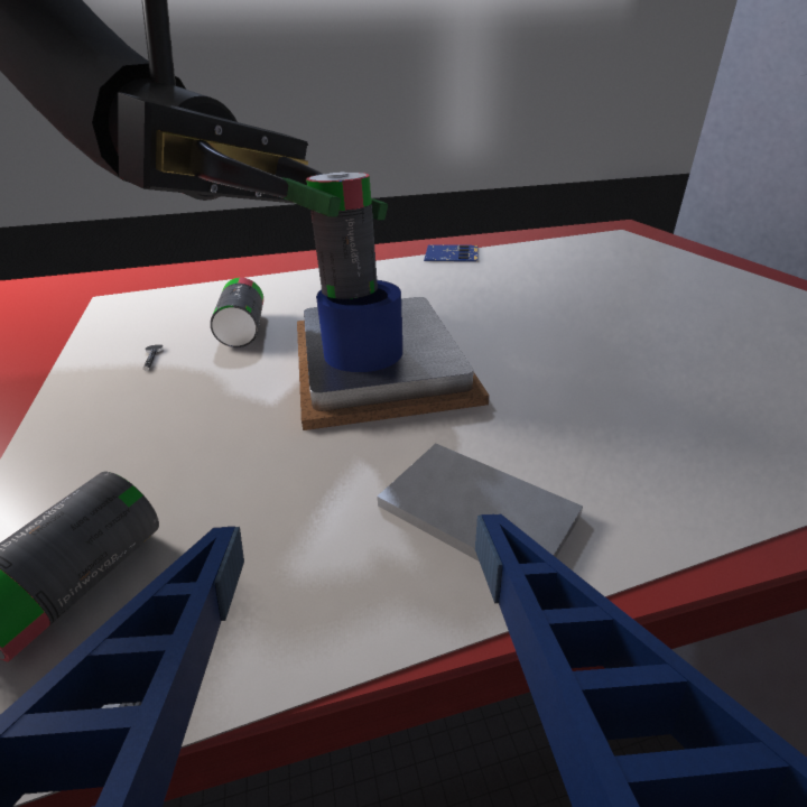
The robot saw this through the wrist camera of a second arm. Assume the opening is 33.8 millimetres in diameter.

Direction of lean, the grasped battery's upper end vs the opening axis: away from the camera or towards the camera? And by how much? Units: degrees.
1.4° away
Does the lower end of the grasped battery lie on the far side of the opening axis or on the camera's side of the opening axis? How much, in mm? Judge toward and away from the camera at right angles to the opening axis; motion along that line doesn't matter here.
5.2 mm to the far side
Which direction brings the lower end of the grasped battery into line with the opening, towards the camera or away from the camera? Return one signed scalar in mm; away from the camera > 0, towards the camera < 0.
-5.2
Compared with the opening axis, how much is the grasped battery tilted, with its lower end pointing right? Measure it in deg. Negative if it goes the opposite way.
0.7
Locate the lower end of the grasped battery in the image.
(349,289)
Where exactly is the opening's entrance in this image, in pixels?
(358,293)
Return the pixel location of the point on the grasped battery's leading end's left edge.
(321,291)
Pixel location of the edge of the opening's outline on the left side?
(329,295)
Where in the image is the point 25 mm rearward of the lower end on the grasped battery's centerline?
(345,246)
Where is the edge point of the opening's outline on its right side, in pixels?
(387,291)
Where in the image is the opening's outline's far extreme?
(357,283)
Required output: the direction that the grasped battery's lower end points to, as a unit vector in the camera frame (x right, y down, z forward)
[0.04, 0.85, 0.53]
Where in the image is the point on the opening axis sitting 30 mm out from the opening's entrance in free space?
(354,240)
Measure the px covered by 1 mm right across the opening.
1.7
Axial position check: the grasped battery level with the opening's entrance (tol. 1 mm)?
Yes
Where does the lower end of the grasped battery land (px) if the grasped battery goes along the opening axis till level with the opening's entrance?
(350,290)
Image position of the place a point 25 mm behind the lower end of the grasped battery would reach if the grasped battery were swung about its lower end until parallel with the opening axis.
(345,246)
